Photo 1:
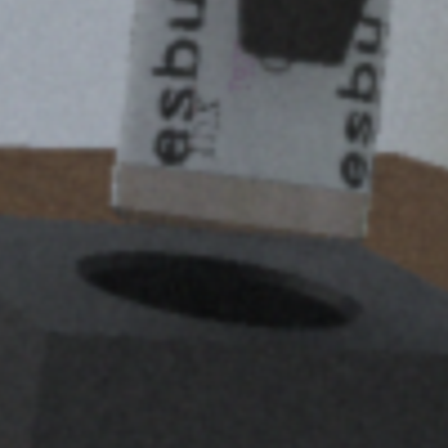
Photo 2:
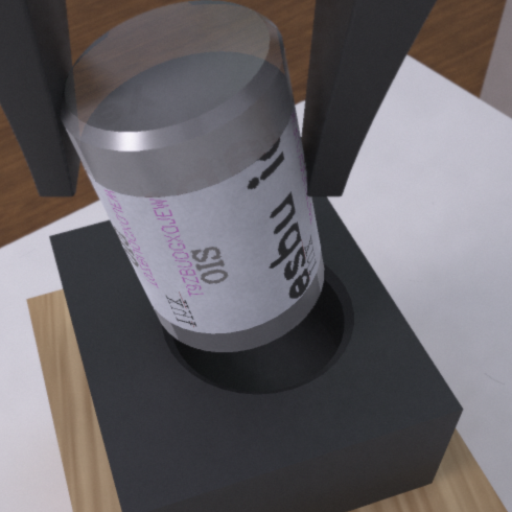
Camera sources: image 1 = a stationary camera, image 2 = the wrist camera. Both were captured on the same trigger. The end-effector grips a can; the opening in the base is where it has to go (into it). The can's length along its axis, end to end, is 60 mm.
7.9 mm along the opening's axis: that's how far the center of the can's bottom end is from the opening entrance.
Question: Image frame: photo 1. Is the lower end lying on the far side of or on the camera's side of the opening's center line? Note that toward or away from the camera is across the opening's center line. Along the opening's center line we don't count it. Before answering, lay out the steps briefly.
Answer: Photo 1: lower end at (235, 234), opening at (218, 288)
Photo 2: lower end at (238, 285), opening at (256, 312)
Let g be the gap along the axis, d the offset away from photo 1's camera, and s the offset to the right in photo 1
s ≈ 1.4 mm
In photo 1 it looks 8.6 mm out along the axis: 0.98 g + 0.22 d = 8.6
In photo 2 it looks -4.1 mm across the axis (right is positive): -1.0 d + 0.09 s = -4.1
Solving: g = 7.8 mm, d = 4.2 mm
Answer: far side
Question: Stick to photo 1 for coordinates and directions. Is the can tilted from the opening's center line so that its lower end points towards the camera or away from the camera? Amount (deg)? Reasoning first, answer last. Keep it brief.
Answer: If it were straight, the can would be seen about 79° from end-on
It's seen about 89° from end-on
Its rear end leans 89 - 79 = 10° away from the camera, so its lower end points towards the camera
Answer: 10° towards
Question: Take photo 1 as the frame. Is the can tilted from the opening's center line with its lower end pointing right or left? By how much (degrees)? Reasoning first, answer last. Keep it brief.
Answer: Lower end at (235, 234)
20 mm back along its center line: (250, 107)
If it were straight, that would be at (253, 109)
The difference has a component of 3.7 px left
At about 6.5 px/mm, that's 3.7 / 6.5 = 0.6 mm
Its rear end leans asin(0.6 / 20) = 2° that way, so its lower end points right
Answer: 2° right
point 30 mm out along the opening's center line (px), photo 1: (246, 98)
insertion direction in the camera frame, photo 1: [-0.12, 0.99, 0.12]
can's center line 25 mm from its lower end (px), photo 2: (212, 208)
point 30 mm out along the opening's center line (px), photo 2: (255, 221)
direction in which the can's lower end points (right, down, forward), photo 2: [0.26, 0.59, 0.76]
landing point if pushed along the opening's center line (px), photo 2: (239, 307)
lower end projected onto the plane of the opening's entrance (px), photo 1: (228, 283)
